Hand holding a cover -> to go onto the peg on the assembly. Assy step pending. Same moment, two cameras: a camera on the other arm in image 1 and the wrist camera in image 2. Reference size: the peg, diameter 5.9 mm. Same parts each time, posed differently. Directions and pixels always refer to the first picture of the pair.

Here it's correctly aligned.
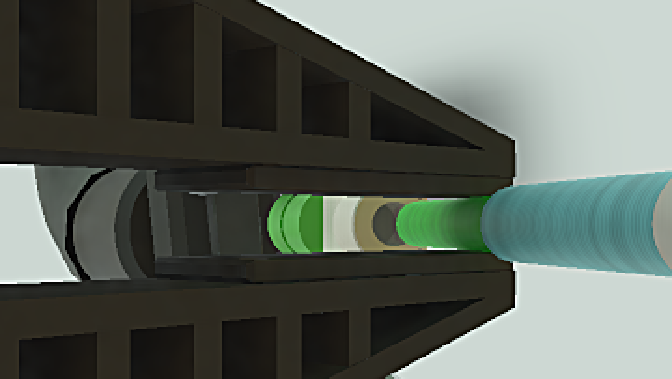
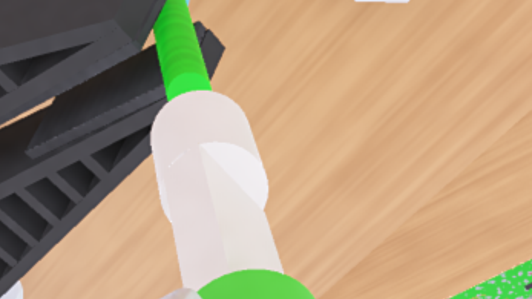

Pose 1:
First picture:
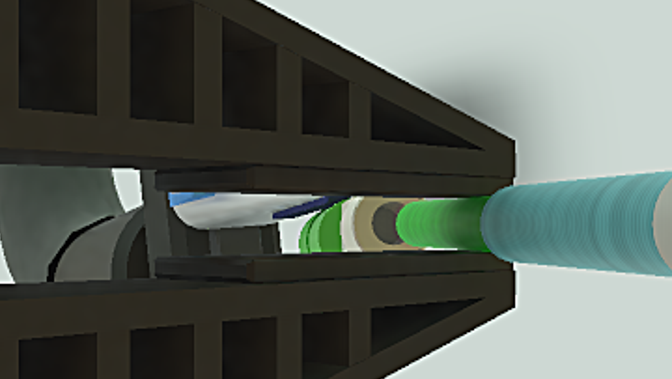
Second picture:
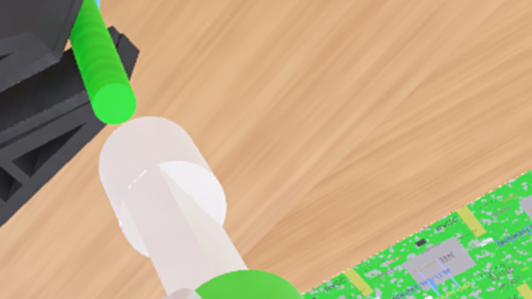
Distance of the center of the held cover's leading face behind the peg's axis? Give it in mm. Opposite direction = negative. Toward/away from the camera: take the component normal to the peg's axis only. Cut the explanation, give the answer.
1.2
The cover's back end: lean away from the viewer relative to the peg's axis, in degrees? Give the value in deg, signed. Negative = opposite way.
4
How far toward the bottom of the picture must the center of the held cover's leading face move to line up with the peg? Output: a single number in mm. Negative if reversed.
0.1
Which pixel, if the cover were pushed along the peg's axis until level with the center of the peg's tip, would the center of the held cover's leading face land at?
[427, 223]
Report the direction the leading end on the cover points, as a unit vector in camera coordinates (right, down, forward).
[0.24, -0.06, -0.97]
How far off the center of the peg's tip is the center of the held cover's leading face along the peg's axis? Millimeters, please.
18.4 mm

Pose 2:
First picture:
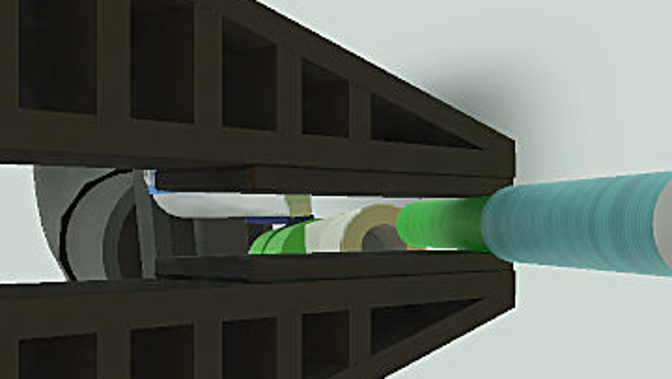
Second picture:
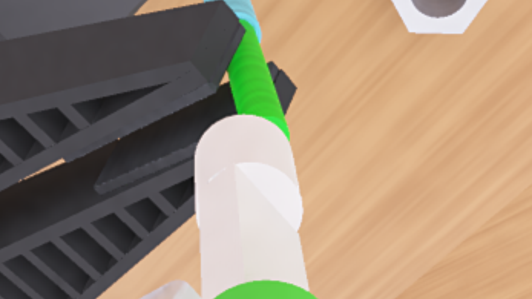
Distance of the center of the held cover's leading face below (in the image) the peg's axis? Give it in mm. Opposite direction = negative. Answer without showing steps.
3.2
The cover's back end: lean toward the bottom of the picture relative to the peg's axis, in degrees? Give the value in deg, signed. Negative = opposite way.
4
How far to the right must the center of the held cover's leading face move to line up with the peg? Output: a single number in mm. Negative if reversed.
2.6
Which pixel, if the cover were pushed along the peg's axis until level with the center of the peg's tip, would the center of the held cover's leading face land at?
[398, 248]
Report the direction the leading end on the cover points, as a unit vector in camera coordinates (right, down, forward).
[0.34, -0.06, -0.94]
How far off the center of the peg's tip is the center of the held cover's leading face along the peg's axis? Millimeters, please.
8.1 mm

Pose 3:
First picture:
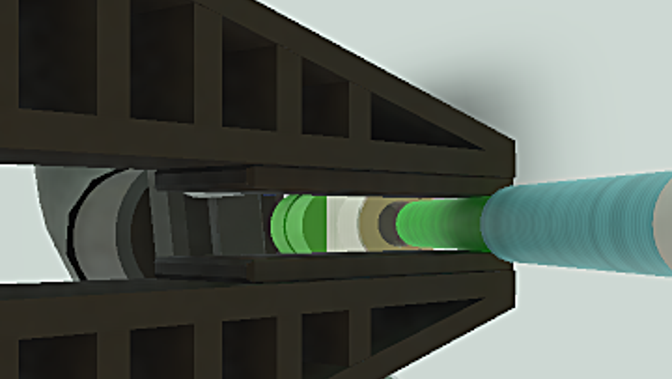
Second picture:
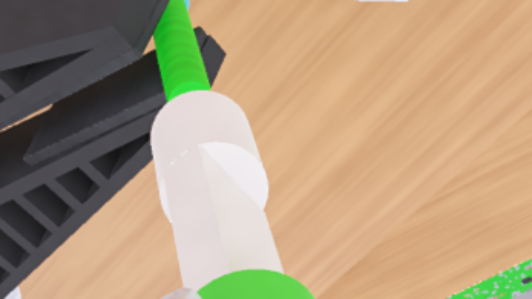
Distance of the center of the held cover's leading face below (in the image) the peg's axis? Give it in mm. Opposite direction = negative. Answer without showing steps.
0.0
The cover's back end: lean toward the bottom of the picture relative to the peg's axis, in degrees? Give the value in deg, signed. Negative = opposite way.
0
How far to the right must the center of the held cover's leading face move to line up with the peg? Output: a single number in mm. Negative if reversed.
-0.1
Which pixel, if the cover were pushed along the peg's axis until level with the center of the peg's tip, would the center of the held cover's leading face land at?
[418, 223]
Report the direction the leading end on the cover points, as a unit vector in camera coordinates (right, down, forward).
[0.31, -0.01, -0.95]
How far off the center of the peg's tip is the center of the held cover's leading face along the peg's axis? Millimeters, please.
9.9 mm

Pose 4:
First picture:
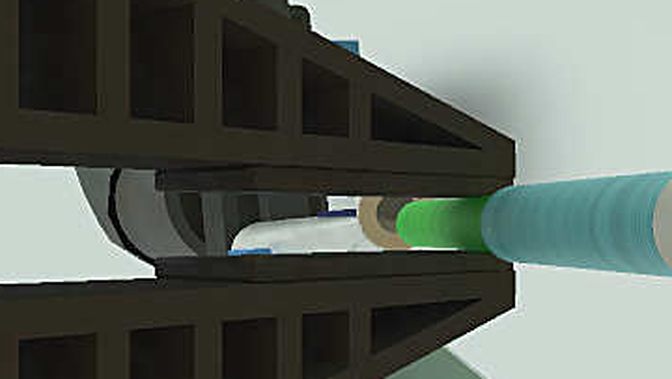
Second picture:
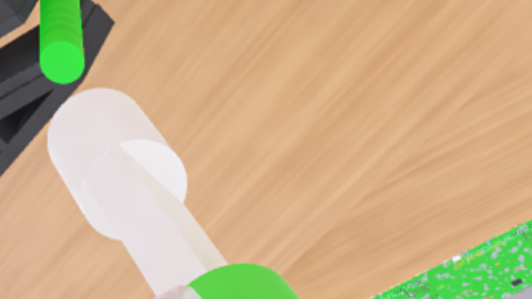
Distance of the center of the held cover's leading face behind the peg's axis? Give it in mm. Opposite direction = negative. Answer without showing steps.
3.5
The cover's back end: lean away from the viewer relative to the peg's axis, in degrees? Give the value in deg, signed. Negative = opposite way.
11
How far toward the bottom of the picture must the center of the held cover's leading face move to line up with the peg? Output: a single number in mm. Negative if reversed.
1.6
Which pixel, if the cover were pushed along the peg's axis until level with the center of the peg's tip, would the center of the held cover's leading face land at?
[444, 211]
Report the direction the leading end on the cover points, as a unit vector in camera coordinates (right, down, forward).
[0.13, 0.17, -0.98]
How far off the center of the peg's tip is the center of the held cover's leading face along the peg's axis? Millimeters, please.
25.5 mm
